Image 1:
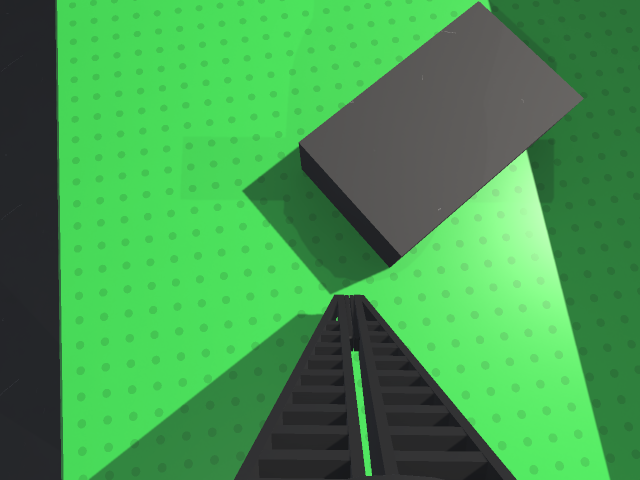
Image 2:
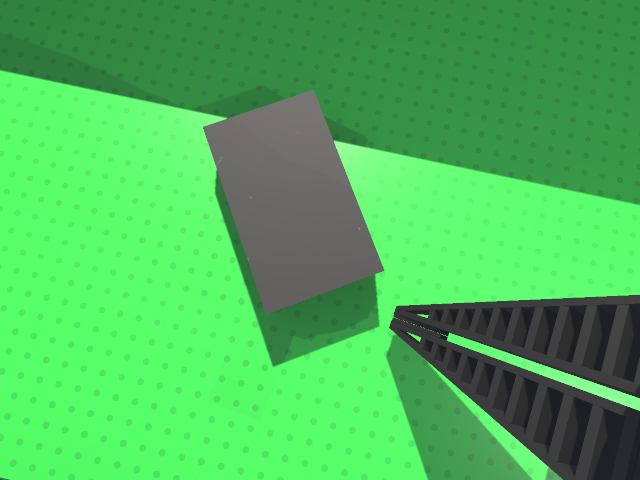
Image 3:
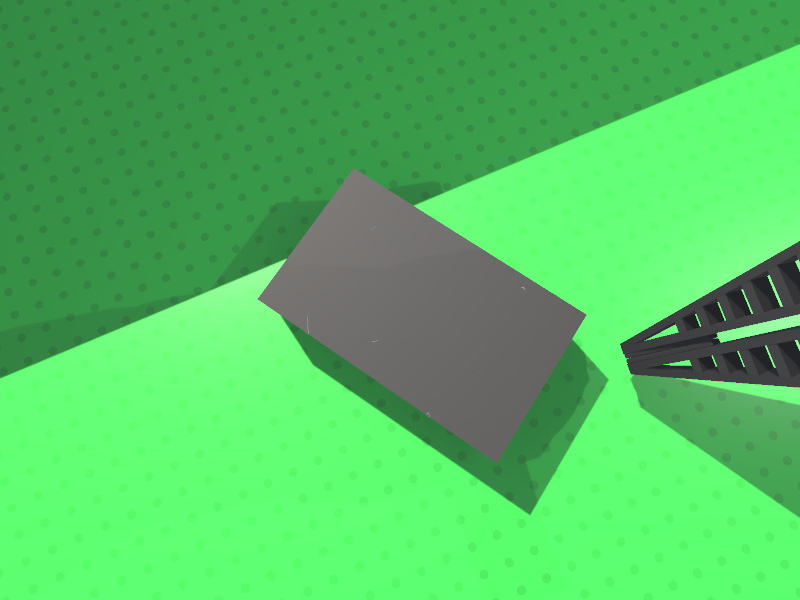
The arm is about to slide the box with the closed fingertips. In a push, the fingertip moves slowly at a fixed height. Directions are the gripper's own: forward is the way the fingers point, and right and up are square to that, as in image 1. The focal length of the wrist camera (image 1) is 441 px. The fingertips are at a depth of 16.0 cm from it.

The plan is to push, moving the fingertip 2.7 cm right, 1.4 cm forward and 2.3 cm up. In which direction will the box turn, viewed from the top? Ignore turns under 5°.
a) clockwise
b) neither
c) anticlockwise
c
